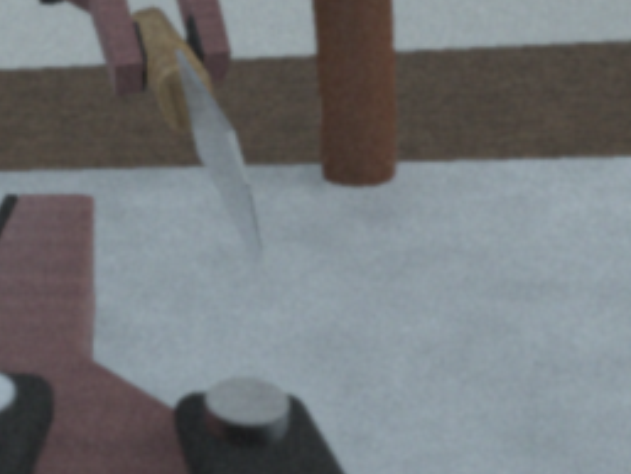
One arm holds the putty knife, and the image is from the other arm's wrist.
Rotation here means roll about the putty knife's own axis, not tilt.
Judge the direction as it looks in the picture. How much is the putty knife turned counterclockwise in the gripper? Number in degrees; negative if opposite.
9
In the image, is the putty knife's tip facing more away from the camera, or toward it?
toward
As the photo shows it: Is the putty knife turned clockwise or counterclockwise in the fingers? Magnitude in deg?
9 degrees counterclockwise
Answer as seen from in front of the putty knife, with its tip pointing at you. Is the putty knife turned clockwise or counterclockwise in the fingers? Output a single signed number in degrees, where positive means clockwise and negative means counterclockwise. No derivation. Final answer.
-9
